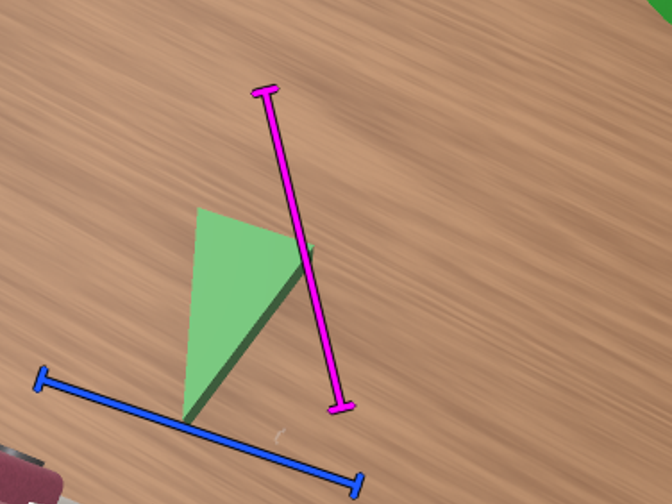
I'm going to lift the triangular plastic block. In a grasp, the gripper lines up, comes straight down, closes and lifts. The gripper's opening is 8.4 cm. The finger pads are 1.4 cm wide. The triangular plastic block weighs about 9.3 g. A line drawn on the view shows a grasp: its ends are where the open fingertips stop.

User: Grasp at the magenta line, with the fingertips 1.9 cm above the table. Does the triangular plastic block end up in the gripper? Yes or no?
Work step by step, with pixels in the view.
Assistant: Open fingertips: (265, 91) and (341, 407)
Way in: clear.
Between the pads: nothing. They close 0.6 cm short of it.
Answer: No
